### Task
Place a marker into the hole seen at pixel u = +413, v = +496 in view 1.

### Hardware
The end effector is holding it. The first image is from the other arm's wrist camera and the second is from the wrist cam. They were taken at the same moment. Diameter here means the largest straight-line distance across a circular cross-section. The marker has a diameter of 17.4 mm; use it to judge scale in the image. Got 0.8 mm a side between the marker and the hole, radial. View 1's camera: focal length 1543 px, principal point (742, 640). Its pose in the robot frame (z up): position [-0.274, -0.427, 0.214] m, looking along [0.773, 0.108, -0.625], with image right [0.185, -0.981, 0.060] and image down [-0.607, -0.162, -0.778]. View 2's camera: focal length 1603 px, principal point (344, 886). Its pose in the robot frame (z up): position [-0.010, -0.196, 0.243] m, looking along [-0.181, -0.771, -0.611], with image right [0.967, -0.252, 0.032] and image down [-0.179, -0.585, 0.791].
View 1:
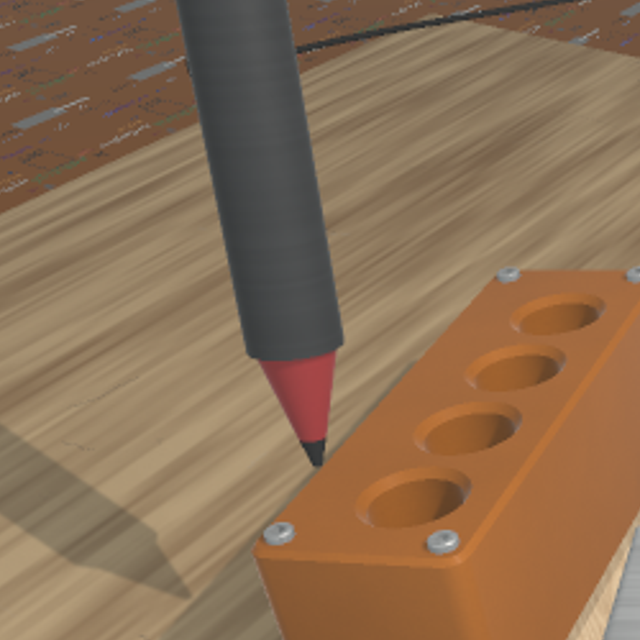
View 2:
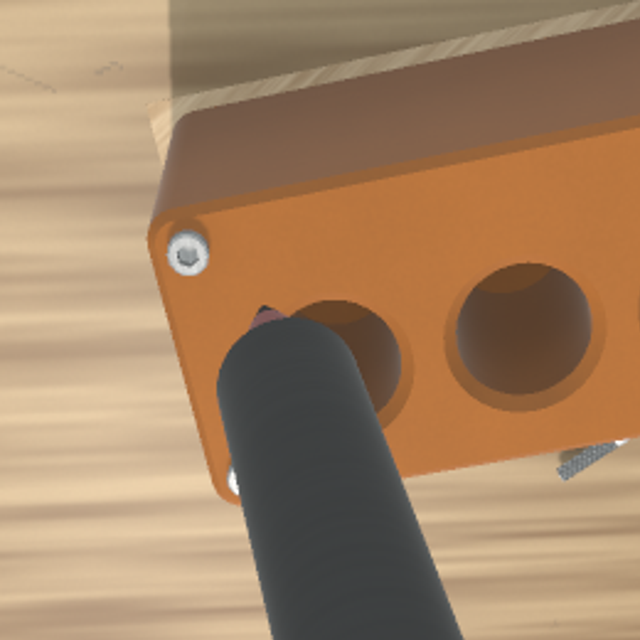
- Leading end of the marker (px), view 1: (317, 466)
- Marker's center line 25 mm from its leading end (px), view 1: (293, 336)
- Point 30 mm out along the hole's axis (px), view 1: (374, 354)
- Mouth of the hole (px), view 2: (334, 371)
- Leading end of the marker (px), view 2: (264, 311)
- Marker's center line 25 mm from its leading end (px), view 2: (290, 394)
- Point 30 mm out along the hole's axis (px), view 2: (333, 473)
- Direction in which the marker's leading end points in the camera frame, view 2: [-0.16, -0.66, 0.73]
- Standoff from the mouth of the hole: 10.0 mm
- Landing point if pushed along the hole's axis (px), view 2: (267, 281)
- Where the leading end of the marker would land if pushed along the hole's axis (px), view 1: (332, 511)
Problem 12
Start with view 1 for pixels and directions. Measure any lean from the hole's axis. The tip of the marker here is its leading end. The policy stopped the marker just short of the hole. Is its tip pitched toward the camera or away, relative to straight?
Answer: Its tip is pitched toward the camera.
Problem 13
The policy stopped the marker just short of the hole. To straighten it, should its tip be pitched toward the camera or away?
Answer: Its tip should be pitched away from the camera.
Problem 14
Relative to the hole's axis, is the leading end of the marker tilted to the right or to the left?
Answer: Left
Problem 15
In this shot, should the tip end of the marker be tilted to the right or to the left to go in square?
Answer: It should be tilted to the right.
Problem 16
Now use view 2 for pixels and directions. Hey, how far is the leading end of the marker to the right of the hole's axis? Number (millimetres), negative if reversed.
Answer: -9.9
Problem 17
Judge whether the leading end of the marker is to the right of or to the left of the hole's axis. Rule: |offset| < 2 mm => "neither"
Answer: Left
